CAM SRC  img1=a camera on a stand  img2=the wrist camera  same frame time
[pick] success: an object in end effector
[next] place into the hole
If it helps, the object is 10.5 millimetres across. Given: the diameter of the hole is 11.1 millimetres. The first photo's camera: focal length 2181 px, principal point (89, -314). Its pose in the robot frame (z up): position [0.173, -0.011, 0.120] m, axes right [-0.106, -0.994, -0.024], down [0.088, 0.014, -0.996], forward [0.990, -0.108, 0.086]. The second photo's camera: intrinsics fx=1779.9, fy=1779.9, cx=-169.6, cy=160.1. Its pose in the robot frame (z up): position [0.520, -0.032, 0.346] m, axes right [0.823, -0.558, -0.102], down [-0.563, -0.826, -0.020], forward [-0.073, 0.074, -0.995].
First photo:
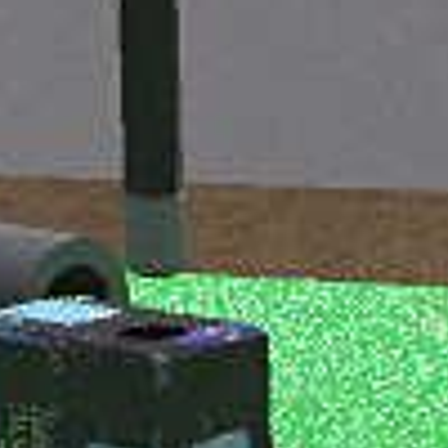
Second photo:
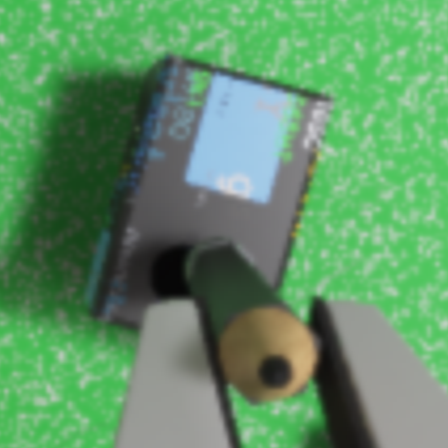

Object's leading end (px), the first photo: (156, 271)
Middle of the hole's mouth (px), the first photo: (154, 332)
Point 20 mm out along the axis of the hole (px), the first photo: (151, 208)
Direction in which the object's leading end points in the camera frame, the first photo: [0.03, 1.00, -0.01]
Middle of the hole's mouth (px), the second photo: (183, 277)
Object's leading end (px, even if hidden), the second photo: (218, 269)
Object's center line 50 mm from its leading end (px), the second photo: (233, 295)
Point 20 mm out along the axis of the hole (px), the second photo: (195, 283)
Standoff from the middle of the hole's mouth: 9.0 mm
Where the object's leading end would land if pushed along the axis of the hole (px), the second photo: (212, 267)
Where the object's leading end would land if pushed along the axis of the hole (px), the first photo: (158, 326)
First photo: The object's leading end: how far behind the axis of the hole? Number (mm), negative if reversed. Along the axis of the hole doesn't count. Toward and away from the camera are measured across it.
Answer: +5.1
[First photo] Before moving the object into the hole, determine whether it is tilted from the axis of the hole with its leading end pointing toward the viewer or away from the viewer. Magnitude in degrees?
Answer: Away, 5 degrees
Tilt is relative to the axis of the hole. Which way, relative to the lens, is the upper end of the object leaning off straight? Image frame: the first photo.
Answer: Toward the lens
